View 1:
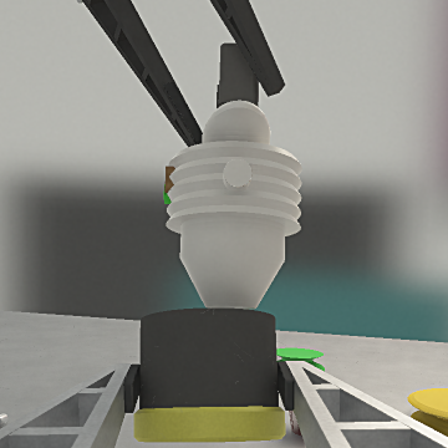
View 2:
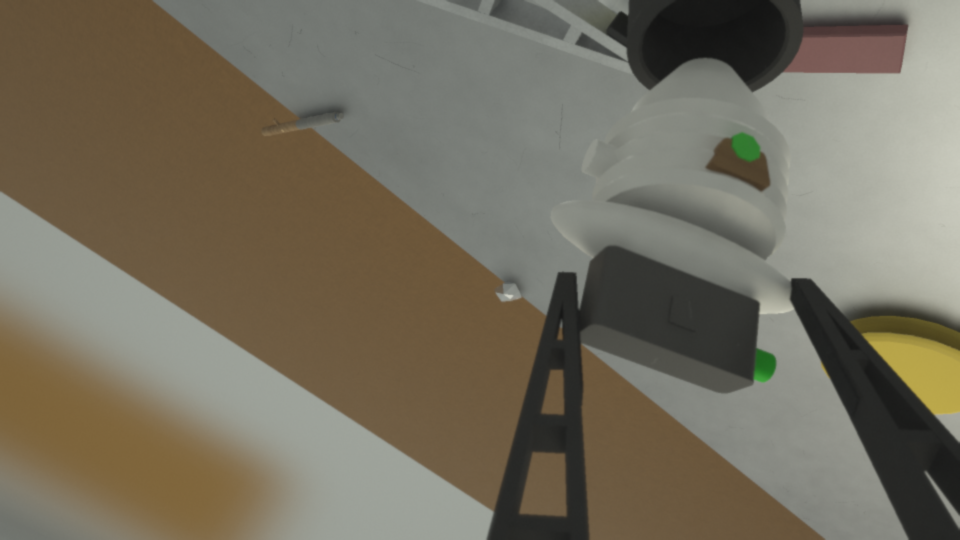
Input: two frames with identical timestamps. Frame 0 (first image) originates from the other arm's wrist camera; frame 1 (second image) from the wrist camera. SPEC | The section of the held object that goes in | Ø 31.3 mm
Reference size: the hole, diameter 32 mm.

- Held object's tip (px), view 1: (230, 307)
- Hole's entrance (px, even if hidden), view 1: (207, 320)
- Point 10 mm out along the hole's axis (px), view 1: (207, 287)
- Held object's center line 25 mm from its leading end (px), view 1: (233, 225)
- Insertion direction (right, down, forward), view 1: [0.02, 0.98, -0.22]
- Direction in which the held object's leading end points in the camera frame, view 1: [-0.03, 0.99, -0.10]
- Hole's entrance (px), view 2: (711, 46)
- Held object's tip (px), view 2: (703, 81)
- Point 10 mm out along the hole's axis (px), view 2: (712, 78)
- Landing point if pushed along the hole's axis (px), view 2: (703, 69)
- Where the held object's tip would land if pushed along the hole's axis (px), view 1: (231, 321)

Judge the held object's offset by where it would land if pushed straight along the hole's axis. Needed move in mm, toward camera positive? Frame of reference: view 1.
2 mm

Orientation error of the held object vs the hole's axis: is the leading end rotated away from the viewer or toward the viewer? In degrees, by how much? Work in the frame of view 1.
Away, 7°

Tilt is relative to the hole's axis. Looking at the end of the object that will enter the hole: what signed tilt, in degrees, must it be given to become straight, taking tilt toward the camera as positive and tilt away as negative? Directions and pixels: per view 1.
7°

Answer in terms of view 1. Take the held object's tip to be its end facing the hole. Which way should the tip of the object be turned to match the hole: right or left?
Right

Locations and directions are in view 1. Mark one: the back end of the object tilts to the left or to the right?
right

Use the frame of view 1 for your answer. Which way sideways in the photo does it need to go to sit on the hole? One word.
left

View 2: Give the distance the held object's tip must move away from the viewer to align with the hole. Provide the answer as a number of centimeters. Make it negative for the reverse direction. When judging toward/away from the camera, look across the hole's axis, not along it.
-0.7

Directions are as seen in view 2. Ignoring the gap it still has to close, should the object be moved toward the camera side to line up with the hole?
Yes
